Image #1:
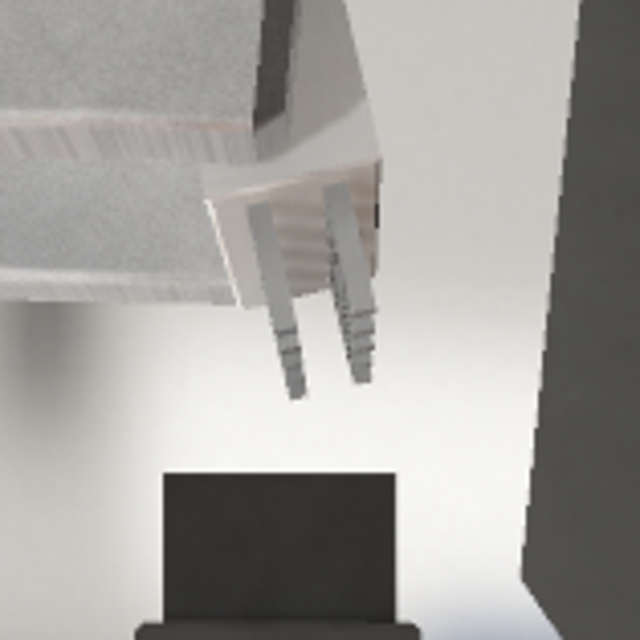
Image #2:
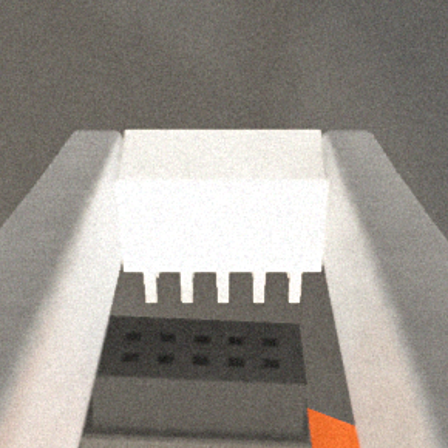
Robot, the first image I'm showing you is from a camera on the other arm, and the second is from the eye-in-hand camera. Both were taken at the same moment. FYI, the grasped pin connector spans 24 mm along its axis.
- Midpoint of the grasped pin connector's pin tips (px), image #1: (328, 359)
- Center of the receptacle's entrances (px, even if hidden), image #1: (289, 492)
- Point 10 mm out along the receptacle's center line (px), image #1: (289, 353)
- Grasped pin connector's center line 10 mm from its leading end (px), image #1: (296, 223)
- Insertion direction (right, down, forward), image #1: [0.00, 1.00, 0.01]
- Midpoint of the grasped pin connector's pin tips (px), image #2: (223, 285)
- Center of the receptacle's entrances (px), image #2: (201, 348)
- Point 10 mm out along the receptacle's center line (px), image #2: (204, 290)
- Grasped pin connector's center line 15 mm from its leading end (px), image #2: (222, 207)
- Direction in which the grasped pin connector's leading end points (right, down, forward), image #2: [0.00, 0.80, 0.60]
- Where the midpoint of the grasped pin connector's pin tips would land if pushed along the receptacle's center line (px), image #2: (219, 337)
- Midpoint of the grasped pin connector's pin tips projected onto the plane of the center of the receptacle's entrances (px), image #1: (327, 488)

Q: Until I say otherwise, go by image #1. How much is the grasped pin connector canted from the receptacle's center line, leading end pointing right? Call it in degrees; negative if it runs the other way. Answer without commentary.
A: 13

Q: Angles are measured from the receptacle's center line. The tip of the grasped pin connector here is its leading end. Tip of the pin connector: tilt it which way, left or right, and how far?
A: 13° to the left

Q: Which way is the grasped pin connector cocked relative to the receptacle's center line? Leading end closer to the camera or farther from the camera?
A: Closer

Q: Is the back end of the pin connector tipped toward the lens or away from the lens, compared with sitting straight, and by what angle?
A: Away from the lens, 4°

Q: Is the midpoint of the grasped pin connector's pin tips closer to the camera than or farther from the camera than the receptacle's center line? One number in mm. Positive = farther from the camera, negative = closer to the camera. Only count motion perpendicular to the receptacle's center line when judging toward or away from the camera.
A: -2.8

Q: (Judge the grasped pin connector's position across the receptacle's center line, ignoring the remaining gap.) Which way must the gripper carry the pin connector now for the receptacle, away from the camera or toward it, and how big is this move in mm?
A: Away from the camera, 2.8 mm.

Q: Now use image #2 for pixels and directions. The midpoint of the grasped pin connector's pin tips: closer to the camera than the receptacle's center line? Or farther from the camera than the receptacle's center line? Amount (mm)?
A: 2.9 mm farther

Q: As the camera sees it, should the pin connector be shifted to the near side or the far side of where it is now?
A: the near side

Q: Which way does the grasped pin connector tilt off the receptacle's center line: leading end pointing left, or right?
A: Right

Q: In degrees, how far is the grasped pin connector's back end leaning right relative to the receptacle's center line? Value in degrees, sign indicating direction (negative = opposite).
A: -3

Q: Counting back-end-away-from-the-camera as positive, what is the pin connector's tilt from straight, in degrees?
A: -13 degrees
